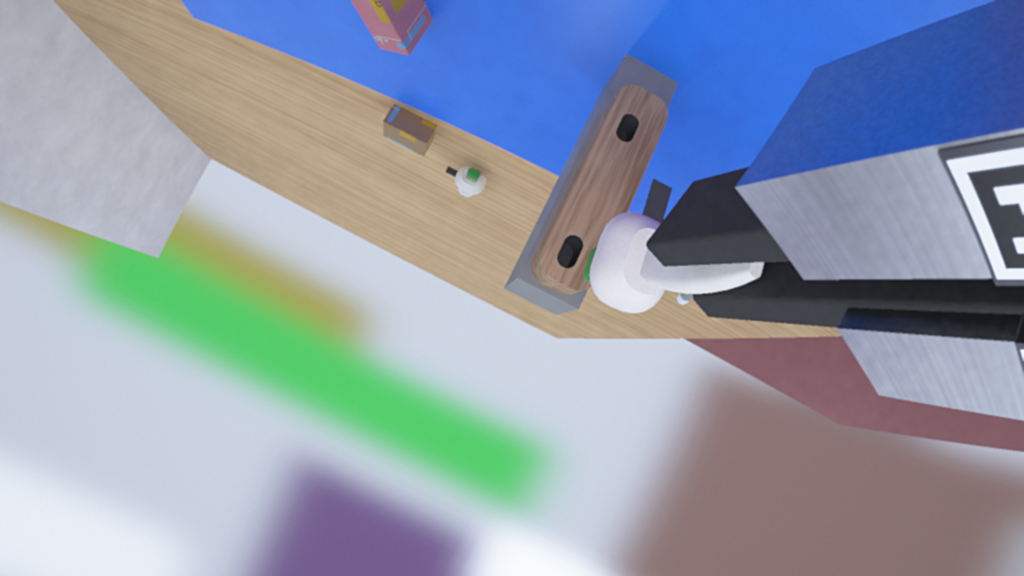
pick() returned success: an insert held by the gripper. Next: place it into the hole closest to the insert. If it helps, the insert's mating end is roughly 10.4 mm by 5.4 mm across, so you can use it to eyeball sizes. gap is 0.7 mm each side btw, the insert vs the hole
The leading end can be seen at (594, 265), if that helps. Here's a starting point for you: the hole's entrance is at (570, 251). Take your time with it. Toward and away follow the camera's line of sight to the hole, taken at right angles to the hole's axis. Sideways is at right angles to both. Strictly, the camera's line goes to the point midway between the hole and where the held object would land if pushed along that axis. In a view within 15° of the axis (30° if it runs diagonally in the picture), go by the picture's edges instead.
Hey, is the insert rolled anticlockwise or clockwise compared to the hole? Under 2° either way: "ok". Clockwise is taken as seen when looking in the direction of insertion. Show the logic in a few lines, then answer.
Across its leading end, its midline runs from (588, 281) to (599, 248)
Matched to the hole, that would run from (586, 280) to (601, 249)
So it's rolled about 7° anticlockwise
Answer: Anticlockwise
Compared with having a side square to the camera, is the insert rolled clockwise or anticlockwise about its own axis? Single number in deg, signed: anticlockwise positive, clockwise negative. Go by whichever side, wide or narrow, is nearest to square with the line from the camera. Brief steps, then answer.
Across its leading end, its midline runs from (588, 281) to (599, 248)
Square to the camera, that would run from (595, 282) to (592, 247)
So it's rolled about 24° clockwise
Answer: -24
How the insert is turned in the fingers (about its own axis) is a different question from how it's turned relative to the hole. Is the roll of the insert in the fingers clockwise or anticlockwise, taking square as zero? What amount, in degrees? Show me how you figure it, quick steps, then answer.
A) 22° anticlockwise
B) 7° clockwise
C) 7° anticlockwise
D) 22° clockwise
Across its leading end, its midline runs from (588, 281) to (599, 248)
Square in the fingers, that would run from (583, 277) to (604, 252)
So it's rolled about 22° anticlockwise
Answer: A
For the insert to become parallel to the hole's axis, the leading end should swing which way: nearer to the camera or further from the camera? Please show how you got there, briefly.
Leading end at (594, 265)
30 mm back along its center line: (650, 261)
If it were straight, that would be at (631, 246)
The difference has a component of 10.4 px further from the camera
At about 3.93 px/mm, that's 10.4 / 3.93 = 2.6 mm
Its rear end leans asin(2.6 / 30) = 5° that way, so its leading end points nearer to the camera
Answer: Further
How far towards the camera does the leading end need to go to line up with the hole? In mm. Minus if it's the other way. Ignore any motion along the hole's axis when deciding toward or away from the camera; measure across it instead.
-4.5
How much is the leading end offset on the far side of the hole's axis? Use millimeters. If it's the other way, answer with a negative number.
-4.5
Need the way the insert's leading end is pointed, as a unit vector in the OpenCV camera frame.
[-0.30, 0.00, 0.95]
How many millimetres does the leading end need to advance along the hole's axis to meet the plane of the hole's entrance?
27.5 mm
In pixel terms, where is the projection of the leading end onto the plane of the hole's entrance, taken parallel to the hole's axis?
(570, 277)
